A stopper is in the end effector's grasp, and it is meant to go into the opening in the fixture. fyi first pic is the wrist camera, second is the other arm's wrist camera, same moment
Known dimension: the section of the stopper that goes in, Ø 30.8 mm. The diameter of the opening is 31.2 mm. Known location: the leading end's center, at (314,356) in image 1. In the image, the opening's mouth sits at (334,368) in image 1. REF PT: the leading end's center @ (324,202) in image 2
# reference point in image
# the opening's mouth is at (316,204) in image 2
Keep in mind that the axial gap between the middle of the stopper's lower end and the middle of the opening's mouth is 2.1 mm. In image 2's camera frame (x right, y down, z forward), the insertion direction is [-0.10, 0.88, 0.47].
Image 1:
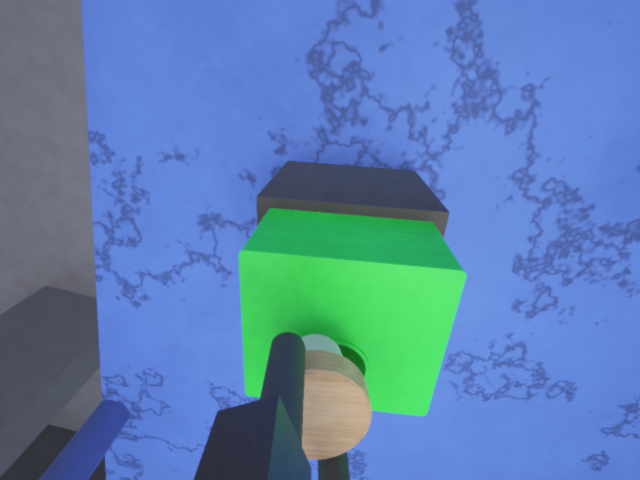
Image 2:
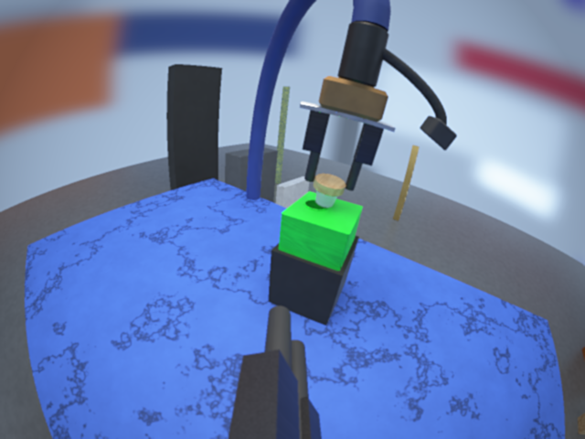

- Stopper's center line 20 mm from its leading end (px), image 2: (327,190)
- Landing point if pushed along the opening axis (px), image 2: (324,203)
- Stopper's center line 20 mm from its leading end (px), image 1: (314,387)
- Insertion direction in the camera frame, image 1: [0.08, -0.41, 0.91]
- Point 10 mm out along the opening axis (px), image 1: (333,385)
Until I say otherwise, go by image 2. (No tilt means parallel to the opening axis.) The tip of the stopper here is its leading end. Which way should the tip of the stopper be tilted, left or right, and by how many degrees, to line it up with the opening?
Right, 5 degrees
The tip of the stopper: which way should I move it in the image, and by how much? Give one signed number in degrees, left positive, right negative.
-5°
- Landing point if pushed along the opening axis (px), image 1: (315,353)
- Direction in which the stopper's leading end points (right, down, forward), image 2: [-0.17, 0.80, 0.57]
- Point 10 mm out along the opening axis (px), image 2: (317,197)
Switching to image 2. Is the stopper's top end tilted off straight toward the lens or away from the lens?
Toward the lens, 7 degrees.
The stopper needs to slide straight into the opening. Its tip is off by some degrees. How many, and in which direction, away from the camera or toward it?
7 degrees, away from the camera.
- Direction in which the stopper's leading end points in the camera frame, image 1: [-0.01, -0.30, 0.95]
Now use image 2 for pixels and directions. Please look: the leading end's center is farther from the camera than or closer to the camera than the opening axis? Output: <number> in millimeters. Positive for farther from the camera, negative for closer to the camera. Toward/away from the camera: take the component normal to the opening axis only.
7.3
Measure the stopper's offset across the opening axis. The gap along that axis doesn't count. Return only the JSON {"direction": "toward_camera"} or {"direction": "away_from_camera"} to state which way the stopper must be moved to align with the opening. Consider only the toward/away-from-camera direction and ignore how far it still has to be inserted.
{"direction": "toward_camera"}
